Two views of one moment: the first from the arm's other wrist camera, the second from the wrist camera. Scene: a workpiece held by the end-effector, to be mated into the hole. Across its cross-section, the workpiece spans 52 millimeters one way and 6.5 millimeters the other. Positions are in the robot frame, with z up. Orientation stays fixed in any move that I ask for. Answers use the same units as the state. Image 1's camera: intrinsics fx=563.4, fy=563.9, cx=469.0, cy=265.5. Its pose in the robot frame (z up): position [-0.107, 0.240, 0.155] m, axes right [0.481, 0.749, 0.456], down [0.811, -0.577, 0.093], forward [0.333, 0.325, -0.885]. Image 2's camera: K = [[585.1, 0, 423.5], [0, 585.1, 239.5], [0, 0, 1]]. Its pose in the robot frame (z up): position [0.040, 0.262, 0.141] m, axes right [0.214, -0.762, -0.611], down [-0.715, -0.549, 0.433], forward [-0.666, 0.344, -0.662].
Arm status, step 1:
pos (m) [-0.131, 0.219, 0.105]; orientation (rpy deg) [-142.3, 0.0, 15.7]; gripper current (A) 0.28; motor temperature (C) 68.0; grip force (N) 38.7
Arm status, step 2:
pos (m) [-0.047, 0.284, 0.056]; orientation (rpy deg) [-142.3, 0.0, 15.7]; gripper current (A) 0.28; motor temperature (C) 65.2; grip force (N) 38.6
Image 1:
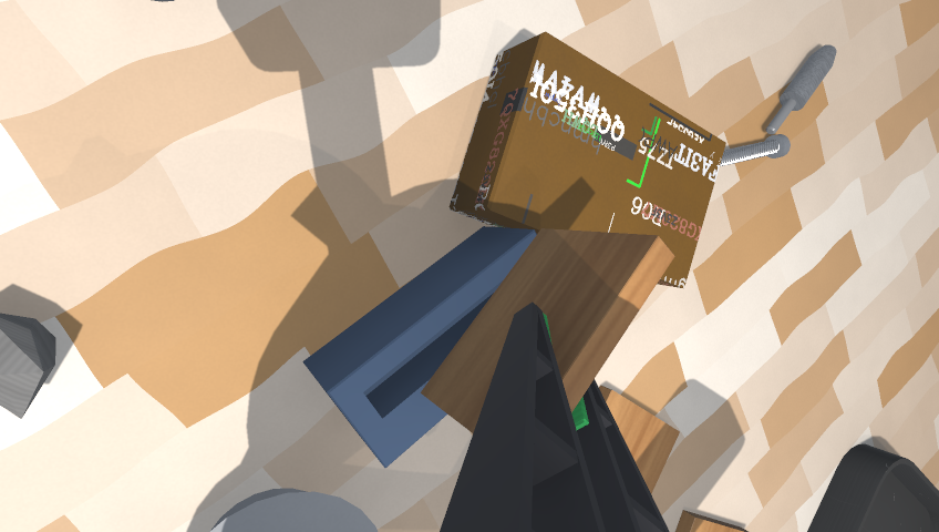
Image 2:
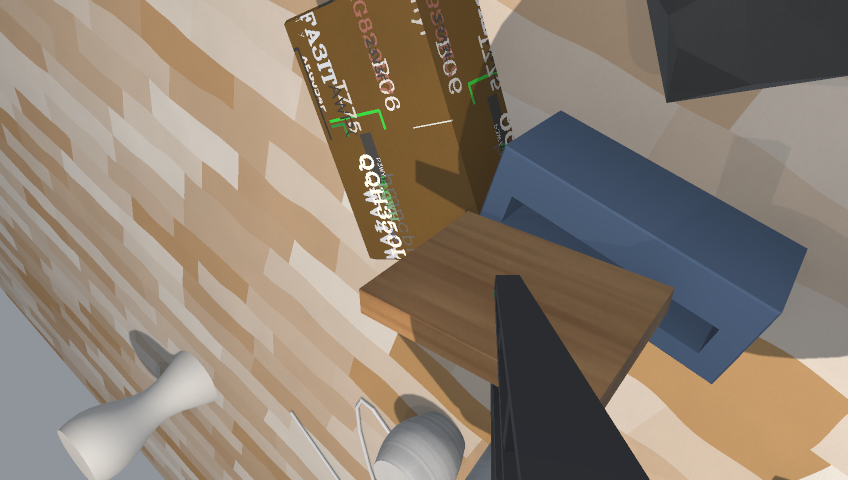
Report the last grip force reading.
38.6 N

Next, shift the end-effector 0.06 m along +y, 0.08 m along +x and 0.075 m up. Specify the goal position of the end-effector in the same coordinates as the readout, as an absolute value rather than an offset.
[0.033, 0.344, 0.131]
